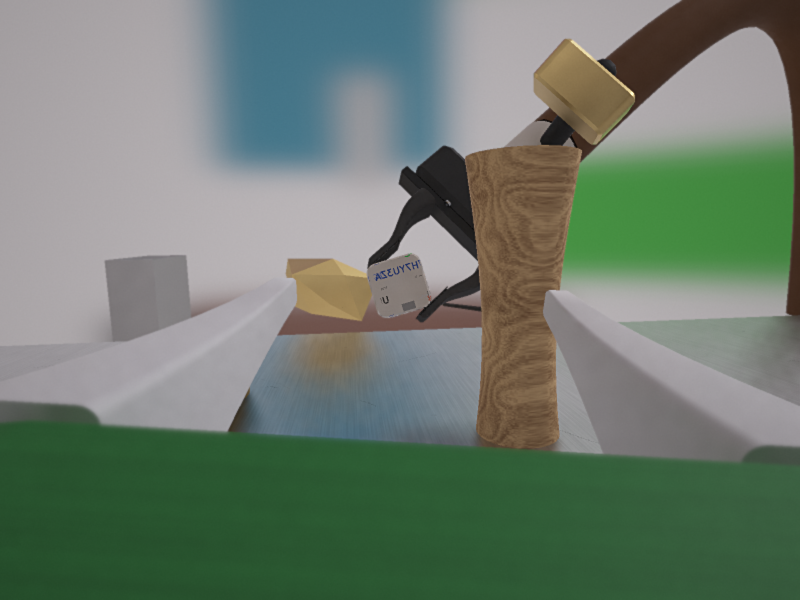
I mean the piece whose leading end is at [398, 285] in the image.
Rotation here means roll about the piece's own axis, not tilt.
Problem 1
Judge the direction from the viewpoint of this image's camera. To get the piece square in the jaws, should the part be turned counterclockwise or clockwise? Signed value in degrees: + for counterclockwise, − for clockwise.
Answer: 28
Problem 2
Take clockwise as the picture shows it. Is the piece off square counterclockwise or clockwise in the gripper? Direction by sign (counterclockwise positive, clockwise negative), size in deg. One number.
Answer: -28
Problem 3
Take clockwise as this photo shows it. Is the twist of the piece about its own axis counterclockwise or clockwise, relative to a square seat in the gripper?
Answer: clockwise
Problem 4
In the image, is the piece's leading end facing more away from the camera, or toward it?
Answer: toward
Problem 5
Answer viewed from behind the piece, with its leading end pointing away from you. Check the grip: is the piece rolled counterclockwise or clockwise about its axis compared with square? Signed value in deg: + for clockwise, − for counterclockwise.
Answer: -28
